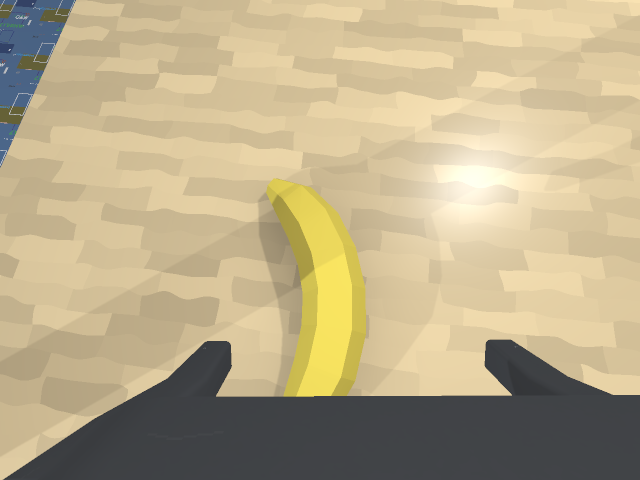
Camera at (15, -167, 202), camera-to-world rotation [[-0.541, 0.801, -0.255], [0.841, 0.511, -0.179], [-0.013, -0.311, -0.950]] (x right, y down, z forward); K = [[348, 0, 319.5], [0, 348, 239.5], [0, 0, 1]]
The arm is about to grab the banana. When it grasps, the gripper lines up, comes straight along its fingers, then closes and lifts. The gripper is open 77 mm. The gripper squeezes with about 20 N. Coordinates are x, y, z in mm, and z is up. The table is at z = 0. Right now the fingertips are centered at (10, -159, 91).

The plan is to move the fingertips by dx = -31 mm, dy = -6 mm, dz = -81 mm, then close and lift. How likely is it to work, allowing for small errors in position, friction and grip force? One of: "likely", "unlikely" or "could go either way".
likely

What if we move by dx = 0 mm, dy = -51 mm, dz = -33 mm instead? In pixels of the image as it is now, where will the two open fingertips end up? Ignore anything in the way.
(155, 286) and (338, 285)
